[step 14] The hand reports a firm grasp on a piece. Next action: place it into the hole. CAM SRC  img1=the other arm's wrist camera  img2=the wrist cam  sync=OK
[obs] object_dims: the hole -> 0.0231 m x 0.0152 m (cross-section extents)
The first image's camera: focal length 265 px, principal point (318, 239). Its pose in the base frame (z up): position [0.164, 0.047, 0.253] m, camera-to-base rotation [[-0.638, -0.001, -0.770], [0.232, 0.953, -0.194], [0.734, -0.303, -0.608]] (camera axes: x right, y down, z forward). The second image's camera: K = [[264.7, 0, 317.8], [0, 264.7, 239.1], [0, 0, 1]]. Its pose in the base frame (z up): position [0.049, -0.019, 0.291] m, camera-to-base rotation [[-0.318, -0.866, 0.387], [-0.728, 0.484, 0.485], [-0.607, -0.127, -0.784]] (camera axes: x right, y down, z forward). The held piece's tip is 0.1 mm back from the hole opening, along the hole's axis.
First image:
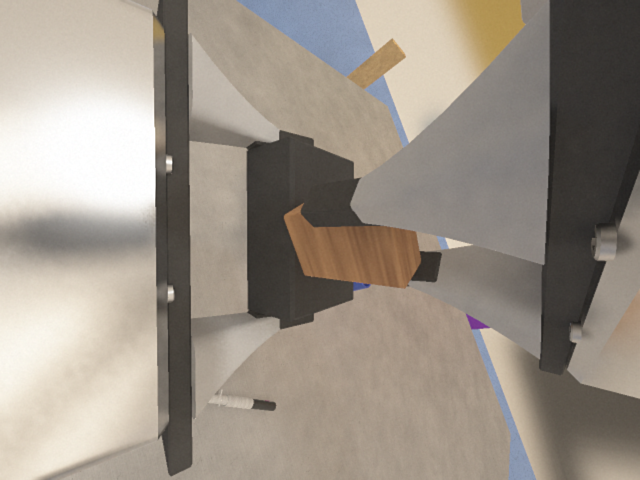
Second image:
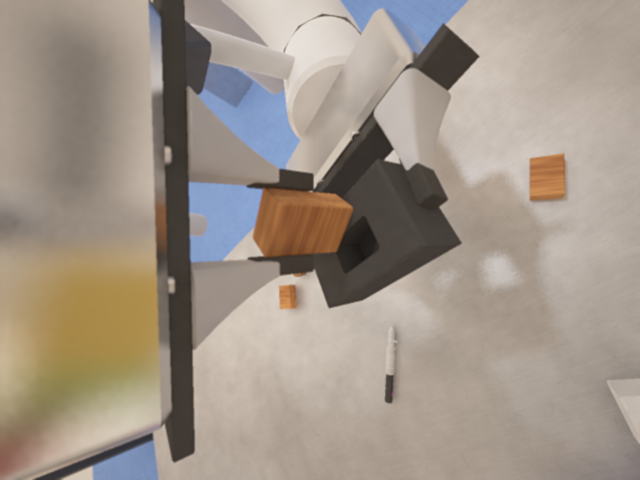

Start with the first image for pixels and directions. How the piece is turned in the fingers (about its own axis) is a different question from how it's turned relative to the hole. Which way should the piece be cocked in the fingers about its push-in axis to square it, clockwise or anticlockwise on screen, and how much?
anticlockwise, 30°
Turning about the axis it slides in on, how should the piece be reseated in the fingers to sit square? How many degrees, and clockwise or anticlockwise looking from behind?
30 degrees anticlockwise
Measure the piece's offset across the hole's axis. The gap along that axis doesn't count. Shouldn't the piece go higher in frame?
Yes
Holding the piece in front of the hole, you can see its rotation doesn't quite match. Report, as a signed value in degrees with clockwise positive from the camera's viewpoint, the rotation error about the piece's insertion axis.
-27 degrees
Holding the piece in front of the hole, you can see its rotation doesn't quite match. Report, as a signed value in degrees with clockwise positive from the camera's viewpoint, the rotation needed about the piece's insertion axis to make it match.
+27 degrees
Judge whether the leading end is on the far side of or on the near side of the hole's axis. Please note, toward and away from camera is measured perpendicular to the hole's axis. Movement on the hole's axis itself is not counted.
Near side
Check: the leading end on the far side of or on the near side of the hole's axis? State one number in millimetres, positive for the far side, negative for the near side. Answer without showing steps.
-14.4
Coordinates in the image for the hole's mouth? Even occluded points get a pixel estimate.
(333, 224)
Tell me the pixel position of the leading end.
(307, 237)
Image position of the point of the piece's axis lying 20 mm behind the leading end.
(360, 238)
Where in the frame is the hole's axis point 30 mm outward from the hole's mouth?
(412, 222)
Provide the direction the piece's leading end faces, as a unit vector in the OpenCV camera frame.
[-0.77, -0.01, 0.64]
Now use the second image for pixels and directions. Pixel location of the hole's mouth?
(354, 246)
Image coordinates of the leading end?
(335, 223)
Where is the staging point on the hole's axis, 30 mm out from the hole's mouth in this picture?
(289, 250)
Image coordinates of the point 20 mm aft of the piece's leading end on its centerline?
(296, 222)
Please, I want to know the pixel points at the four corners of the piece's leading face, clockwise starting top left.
(334, 193), (353, 208), (335, 252), (319, 236)
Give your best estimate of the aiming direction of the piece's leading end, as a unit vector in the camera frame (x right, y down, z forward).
[0.81, -0.03, 0.59]
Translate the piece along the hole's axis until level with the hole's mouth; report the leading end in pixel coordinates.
(335, 223)
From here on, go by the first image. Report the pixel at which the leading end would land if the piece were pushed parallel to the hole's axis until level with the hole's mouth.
(307, 237)
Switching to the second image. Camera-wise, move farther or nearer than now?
Nearer
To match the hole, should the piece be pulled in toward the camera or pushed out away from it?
Pulled in
